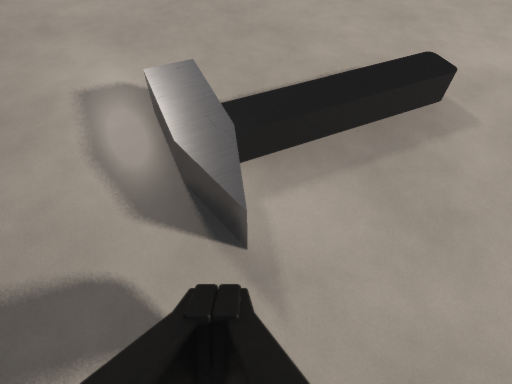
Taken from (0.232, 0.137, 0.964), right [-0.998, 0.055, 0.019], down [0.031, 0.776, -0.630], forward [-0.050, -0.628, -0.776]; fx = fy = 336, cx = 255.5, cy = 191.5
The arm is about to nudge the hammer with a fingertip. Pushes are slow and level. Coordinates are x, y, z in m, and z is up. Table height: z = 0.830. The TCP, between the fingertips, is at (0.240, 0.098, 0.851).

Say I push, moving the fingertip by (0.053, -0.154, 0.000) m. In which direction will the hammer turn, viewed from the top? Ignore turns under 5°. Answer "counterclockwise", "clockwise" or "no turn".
no turn

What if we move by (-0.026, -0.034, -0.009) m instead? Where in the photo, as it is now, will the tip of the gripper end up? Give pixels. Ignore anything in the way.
(282, 240)

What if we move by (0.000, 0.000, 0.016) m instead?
(214, 298)
